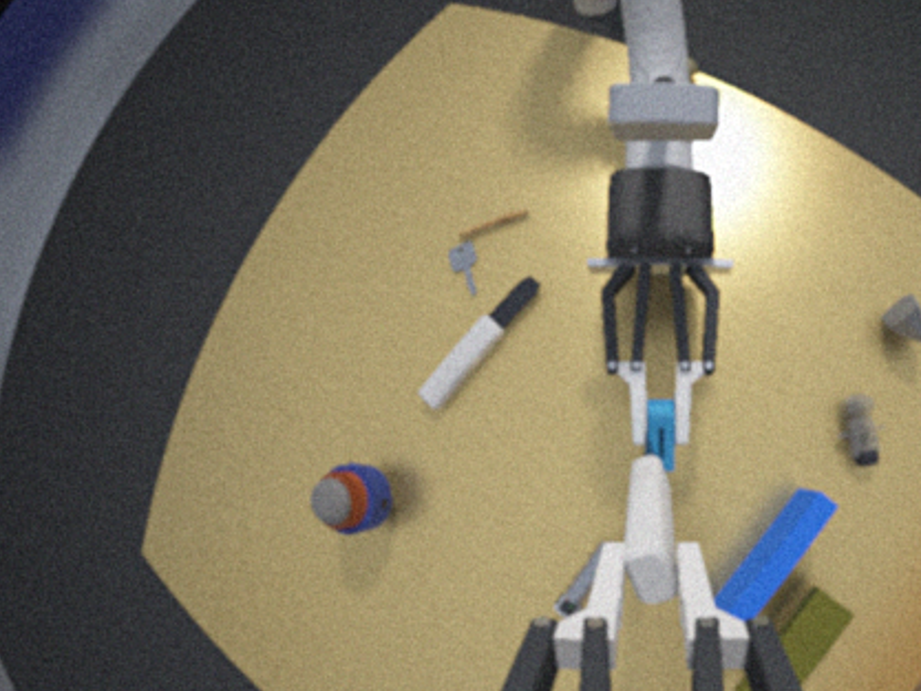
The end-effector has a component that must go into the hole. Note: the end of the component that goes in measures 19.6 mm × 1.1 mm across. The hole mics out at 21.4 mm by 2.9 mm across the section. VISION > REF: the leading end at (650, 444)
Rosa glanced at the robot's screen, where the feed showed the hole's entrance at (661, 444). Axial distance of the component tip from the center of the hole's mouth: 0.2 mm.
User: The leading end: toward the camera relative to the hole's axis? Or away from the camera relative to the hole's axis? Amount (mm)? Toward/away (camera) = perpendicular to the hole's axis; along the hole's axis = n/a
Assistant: 0 mm
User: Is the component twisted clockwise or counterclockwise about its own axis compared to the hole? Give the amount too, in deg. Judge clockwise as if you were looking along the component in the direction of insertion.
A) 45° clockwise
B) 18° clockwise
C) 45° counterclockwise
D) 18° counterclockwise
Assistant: D
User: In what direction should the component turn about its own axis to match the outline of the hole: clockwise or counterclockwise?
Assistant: clockwise
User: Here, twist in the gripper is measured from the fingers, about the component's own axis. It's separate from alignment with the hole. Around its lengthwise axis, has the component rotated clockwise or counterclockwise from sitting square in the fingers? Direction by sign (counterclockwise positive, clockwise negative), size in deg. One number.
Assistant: 18
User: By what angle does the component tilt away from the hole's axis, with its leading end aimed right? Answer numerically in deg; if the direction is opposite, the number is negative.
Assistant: 0
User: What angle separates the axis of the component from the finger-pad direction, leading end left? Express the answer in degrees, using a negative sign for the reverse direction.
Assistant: 0
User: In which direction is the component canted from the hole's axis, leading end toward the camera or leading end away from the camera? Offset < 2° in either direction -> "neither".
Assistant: neither
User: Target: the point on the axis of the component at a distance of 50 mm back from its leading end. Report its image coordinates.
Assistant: (650, 477)
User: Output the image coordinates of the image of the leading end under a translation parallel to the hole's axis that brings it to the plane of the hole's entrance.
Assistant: (650, 444)
